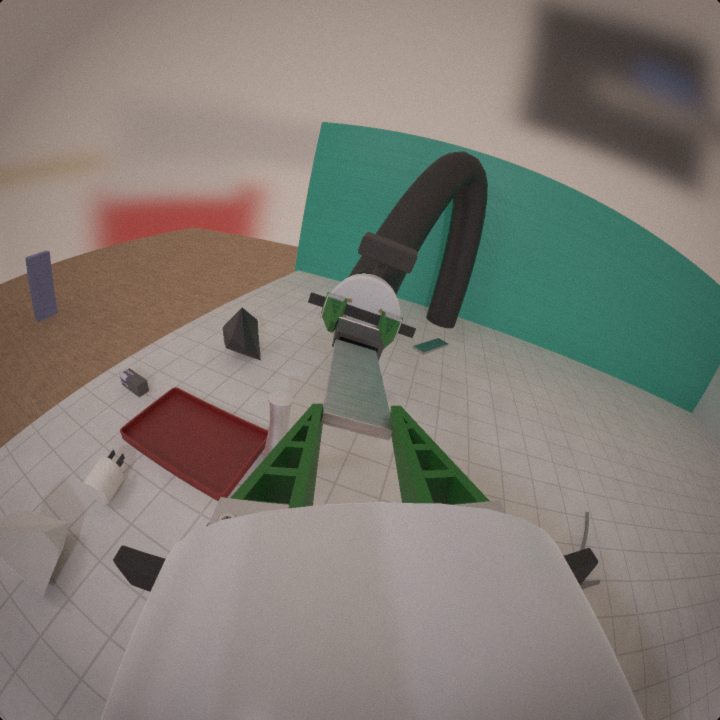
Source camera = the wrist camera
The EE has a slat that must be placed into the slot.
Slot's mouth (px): [358, 346]
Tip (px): [354, 348]
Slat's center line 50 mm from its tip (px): [355, 377]
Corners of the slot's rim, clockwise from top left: [339, 336], [378, 348], [375, 356], [337, 344]
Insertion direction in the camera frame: [-0.03, -0.35, 0.94]
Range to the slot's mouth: 22.4 cm
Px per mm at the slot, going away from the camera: 1.3
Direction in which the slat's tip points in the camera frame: [-0.03, -0.34, 0.94]
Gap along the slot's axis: 9.6 mm
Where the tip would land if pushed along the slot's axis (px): [354, 344]

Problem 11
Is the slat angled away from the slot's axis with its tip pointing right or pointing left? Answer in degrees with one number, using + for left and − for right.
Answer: 0

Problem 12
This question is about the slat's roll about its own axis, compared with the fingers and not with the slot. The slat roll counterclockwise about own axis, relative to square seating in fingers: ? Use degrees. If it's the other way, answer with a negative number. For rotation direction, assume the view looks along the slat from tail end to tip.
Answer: -15

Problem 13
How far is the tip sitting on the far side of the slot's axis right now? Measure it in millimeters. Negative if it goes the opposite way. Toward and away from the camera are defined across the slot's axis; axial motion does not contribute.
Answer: -1.5

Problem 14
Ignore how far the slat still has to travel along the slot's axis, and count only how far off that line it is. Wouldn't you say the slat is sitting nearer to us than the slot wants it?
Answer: Yes

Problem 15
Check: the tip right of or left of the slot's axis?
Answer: Left

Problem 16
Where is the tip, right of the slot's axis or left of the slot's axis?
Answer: Left
